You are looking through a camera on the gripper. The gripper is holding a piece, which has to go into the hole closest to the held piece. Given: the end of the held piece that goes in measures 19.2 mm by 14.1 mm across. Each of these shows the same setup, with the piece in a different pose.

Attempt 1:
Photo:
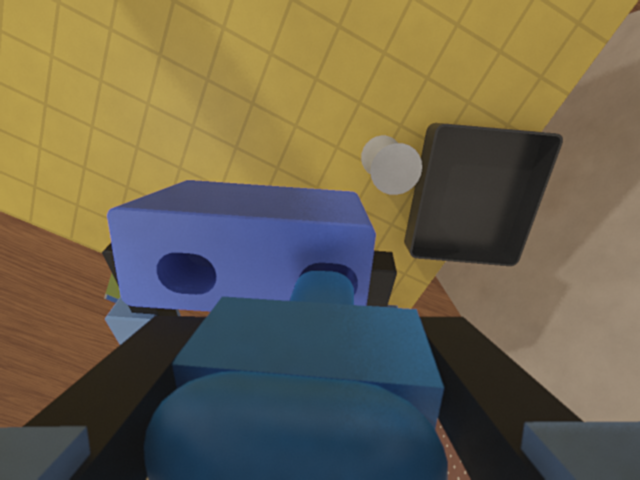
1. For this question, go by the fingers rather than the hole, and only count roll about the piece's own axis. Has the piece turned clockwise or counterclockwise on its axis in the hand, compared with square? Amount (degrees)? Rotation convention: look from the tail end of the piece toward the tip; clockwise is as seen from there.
0°

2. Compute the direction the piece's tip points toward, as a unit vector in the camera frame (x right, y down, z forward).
[0.10, -0.35, 0.93]

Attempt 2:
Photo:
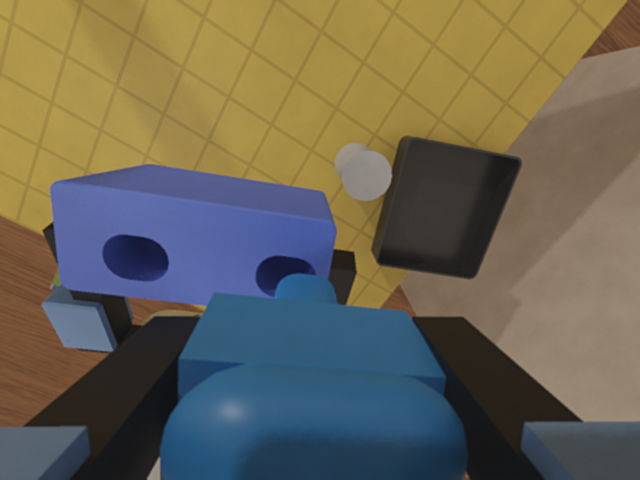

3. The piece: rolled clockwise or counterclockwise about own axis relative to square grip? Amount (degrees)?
8° clockwise

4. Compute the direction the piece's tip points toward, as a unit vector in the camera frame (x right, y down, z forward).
[-0.08, -0.30, 0.95]

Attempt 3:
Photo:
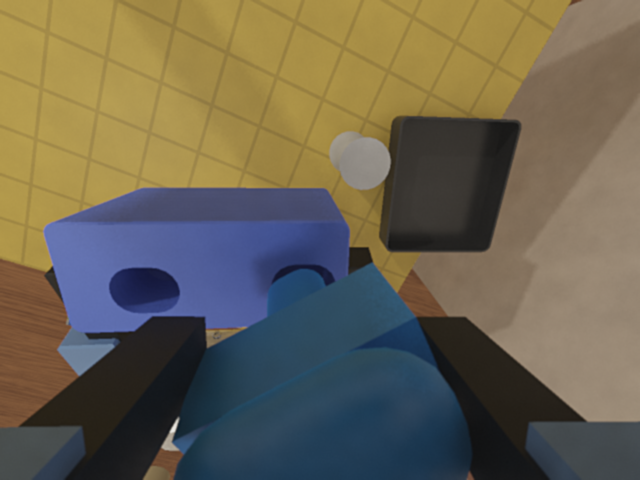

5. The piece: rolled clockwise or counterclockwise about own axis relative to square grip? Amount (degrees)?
27° counterclockwise

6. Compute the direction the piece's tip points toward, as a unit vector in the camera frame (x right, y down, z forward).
[-0.16, -0.33, 0.93]

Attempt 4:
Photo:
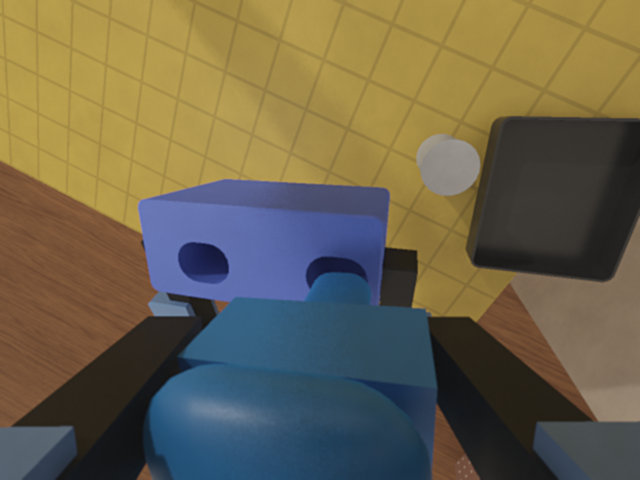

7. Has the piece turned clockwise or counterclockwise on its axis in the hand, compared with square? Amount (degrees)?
5° counterclockwise

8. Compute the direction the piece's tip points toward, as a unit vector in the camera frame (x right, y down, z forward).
[0.24, -0.33, 0.91]

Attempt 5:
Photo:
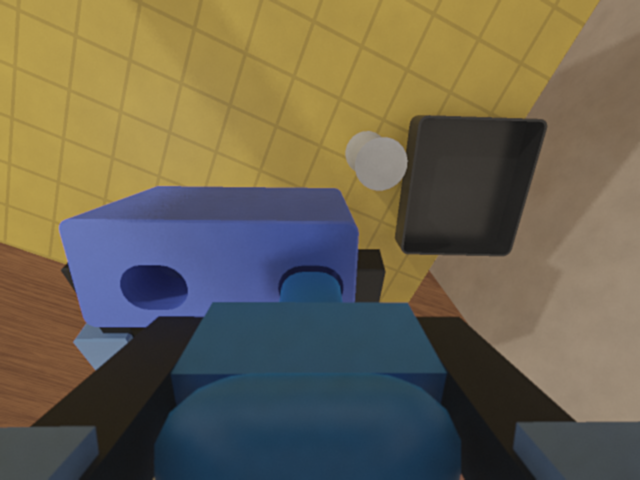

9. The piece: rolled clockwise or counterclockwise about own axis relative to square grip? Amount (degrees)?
0°

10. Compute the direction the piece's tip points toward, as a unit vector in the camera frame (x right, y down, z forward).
[-0.02, -0.34, 0.94]

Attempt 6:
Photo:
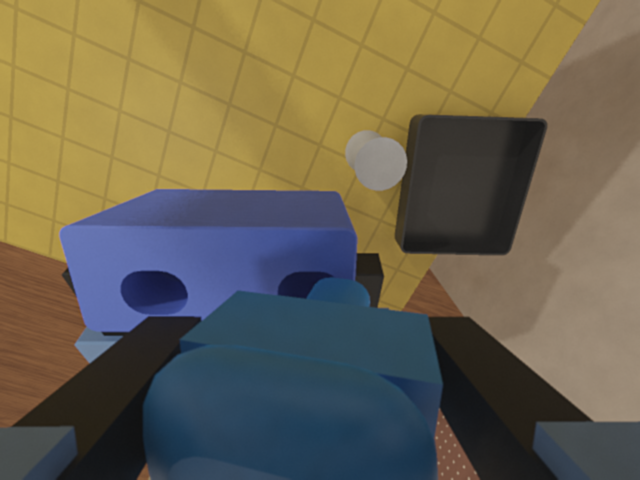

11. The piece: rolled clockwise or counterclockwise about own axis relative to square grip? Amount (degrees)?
1° clockwise

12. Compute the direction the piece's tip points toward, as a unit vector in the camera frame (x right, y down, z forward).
[0.22, -0.25, 0.94]

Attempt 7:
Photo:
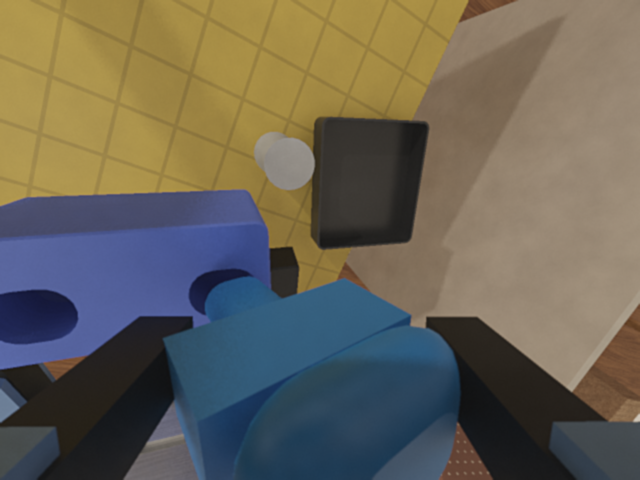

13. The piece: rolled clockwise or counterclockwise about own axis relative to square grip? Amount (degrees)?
0°

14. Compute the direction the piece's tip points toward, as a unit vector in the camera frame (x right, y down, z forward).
[-0.59, -0.27, 0.76]
